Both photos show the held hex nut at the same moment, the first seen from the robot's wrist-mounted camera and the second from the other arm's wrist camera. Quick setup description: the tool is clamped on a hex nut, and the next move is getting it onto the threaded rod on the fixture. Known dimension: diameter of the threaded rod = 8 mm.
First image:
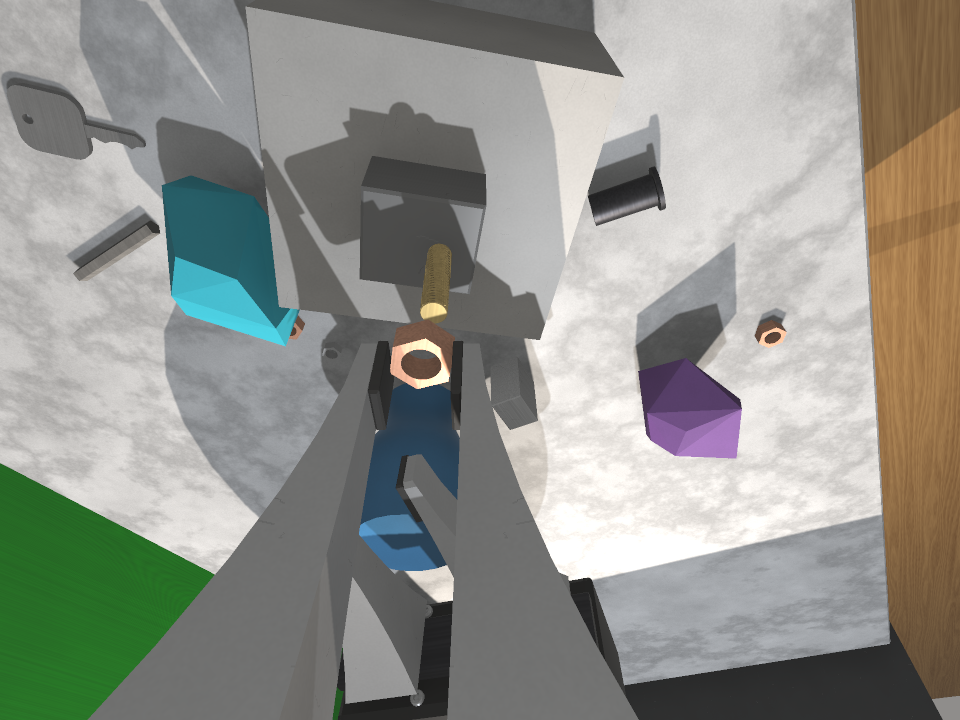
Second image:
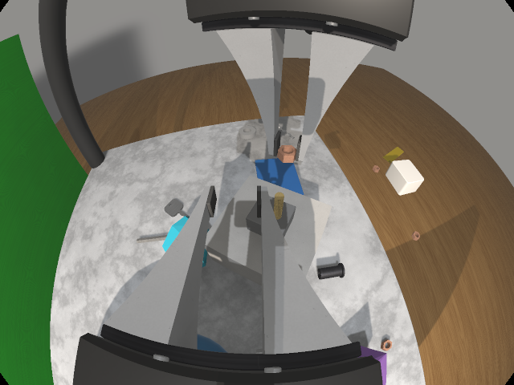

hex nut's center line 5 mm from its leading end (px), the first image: (421, 359)
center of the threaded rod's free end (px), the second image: (279, 195)
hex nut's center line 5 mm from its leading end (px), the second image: (287, 152)

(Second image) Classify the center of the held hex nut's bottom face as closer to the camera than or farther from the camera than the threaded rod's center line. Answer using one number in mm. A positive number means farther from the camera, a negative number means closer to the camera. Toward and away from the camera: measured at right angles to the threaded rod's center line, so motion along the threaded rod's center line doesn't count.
13.9
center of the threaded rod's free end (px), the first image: (433, 313)

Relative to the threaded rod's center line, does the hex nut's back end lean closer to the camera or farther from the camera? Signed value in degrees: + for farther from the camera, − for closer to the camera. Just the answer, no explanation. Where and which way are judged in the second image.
2
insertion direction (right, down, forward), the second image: [0.03, 0.63, 0.78]
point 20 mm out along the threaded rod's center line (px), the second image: (281, 178)
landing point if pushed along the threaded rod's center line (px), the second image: (284, 183)
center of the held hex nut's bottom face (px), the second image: (287, 157)
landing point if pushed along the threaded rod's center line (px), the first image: (432, 270)
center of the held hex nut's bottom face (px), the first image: (423, 344)

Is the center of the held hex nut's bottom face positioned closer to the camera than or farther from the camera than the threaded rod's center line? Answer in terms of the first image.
closer

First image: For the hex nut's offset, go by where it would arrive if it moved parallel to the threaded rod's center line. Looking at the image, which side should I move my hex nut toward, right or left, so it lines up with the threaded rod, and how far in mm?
Right, 1.6 mm

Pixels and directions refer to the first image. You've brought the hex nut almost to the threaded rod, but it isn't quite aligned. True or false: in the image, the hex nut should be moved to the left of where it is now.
False
